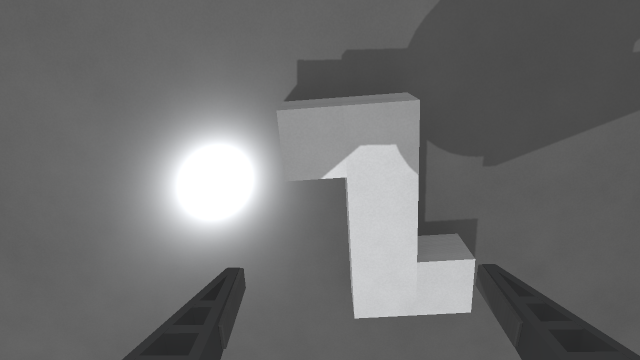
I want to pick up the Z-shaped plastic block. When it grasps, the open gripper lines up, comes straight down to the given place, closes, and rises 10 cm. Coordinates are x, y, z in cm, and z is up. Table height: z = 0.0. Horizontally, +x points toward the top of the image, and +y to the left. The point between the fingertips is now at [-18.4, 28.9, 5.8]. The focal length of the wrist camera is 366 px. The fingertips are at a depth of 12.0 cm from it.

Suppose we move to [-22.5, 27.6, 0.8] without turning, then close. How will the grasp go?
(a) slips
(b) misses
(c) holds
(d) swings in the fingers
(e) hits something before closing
e

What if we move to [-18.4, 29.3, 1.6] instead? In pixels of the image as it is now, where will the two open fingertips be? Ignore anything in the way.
[256, 220] and [430, 217]

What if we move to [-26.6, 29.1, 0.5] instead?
[272, 345] and [412, 344]
